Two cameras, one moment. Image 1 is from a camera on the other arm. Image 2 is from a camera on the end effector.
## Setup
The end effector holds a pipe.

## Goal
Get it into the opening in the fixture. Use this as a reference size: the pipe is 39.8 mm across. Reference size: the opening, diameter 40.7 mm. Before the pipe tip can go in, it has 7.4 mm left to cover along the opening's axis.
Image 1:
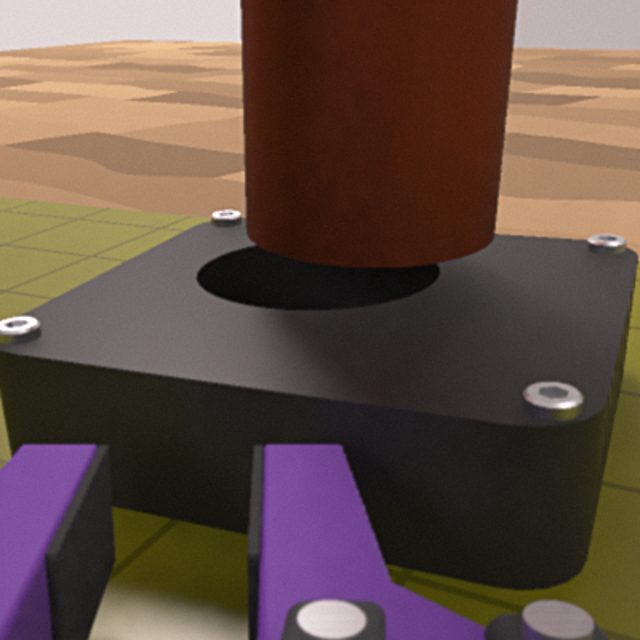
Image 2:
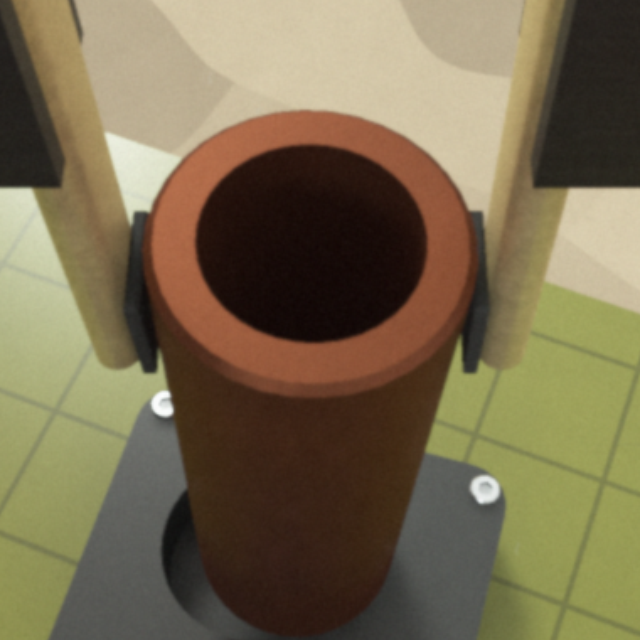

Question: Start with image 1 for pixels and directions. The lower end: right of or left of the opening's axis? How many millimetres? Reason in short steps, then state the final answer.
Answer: Lower end at [368, 228], opening at [317, 270]
Gap along the axis ≈ 7.4 mm
Pushed straight in, it lands at [368, 272]
Its miss has a component of 51.2 px right
Scale that way ≈ 6.03 px/mm
Offset = 51.2 / 6.03 = 8.5 mm
Final answer: Right, 8.5 mm
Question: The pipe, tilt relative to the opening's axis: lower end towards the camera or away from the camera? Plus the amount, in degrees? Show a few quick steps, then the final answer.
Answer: Lower end at [368, 228]
20 mm back along its center line: [373, 99]
If it were straight, that would be at [369, 99]
The difference has a component of 0.4 px towards the camera
At about 0.83 px/mm, that's 0.4 / 0.83 = 0.5 mm
Its tail end leans asin(0.5 / 20) = 1° that way, so its lower end points away from the camera
Final answer: Away, 1°
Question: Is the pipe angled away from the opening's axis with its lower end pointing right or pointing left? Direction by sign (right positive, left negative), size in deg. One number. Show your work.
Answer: Lower end at [368, 228]
20 mm back along its center line: [373, 99]
If it were straight, that would be at [369, 99]
The difference has a component of 4.0 px right
At about 6.62 px/mm, that's 4.0 / 6.62 = 0.6 mm
Its tail end leans asin(0.6 / 20) = 2° that way, so its lower end points left
Final answer: -2
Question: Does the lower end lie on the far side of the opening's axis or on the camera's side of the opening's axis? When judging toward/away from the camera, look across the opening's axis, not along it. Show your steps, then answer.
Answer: Image 1: lower end at [368, 228], opening at [317, 270]
Image 2: lower end at [297, 540], opening at [257, 545]
Let g be the gap along the axis, d the offset away from image 1's camera, and s the offset to the right in image 1
s ≈ 8.5 mm
In image 1 it looks 6.4 mm out along the axis: 0.96 g + 0.29 d - 0.01 s = 6.4
In image 2 it looks -0.3 mm out along the axis: 0.32 g + 0.94 d - 0.1 s = -0.3
Solving: g = 7.3 mm, d = -1.9 mm
Final answer: Camera's side
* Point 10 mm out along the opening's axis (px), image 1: [316, 210]
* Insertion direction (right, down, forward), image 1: [0.04, 0.91, 0.41]
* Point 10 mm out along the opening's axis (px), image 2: [255, 529]
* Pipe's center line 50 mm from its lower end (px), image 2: [301, 450]
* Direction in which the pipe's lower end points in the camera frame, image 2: [-0.05, 0.44, 0.90]
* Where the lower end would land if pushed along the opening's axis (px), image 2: [297, 551]
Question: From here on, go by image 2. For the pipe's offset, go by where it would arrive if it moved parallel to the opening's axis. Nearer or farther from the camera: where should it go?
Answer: farther
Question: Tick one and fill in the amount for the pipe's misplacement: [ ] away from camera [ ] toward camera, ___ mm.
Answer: Toward camera, 2.4 mm
